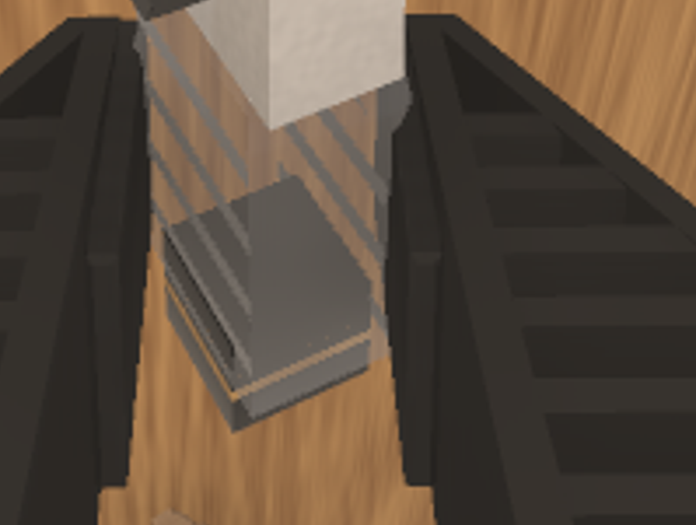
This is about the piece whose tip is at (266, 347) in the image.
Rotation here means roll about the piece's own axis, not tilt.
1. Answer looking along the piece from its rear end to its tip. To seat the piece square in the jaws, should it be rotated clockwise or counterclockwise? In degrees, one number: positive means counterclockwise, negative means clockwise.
-27
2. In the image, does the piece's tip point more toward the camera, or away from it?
Away
